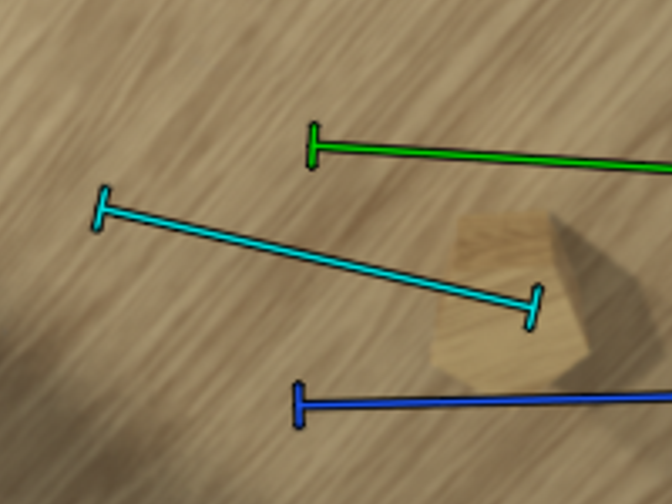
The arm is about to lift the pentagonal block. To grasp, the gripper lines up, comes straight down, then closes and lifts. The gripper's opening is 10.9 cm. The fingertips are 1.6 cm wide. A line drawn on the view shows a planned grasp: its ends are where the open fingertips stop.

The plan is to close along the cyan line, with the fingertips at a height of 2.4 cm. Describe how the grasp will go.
A finger hits the pentagonal block on the way in.
